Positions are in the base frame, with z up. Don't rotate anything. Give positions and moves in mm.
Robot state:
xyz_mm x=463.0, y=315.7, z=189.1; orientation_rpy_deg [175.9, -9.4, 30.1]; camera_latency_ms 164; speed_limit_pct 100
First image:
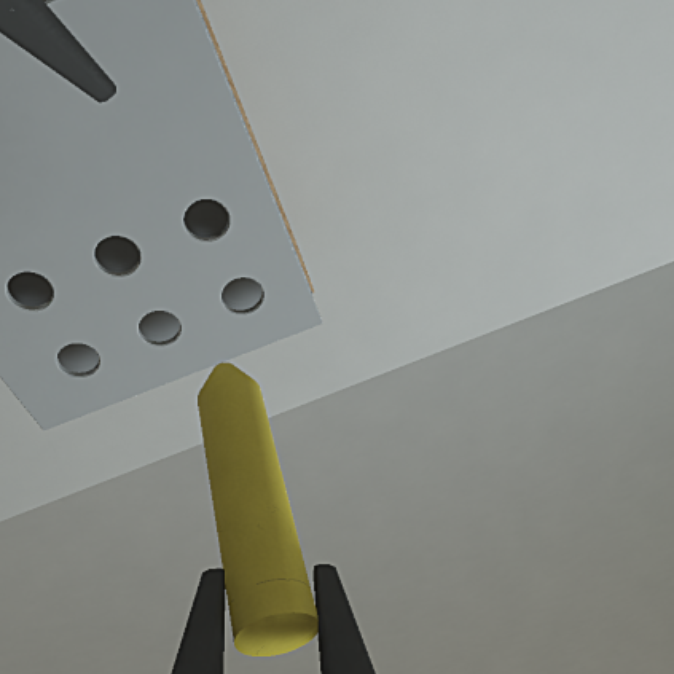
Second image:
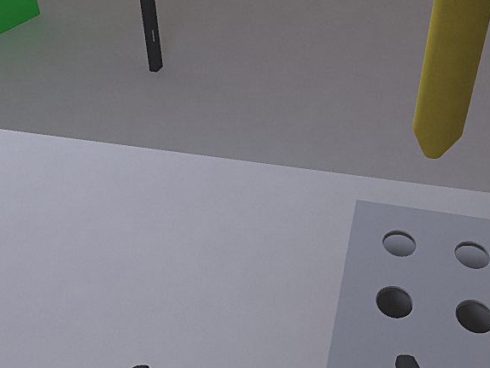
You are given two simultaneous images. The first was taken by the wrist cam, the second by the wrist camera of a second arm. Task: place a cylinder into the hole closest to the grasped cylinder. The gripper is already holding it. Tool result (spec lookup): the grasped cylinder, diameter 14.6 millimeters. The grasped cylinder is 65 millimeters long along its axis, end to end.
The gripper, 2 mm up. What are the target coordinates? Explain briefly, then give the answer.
Now at x=463.0, y=315.7, z=189.1
Move by x=0.0, y=0.0, z=2.0
x: 463.0 + 0.0 = 463.0
y: 315.7 + 0.0 = 315.7
z: 189.1 + 2.0 = 191.1
Final answer: x=463.0, y=315.7, z=191.1
